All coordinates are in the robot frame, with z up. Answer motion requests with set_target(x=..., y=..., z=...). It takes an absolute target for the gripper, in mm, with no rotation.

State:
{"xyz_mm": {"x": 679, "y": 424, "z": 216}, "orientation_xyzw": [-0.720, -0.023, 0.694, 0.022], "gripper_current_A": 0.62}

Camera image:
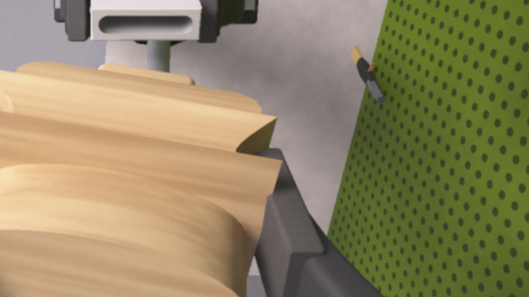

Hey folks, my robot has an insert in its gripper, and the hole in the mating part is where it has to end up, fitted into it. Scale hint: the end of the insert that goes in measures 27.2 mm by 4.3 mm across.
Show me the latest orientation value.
[-0.720, -0.023, 0.694, 0.022]
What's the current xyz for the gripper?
{"x": 679, "y": 424, "z": 216}
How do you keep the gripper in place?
set_target(x=679, y=424, z=216)
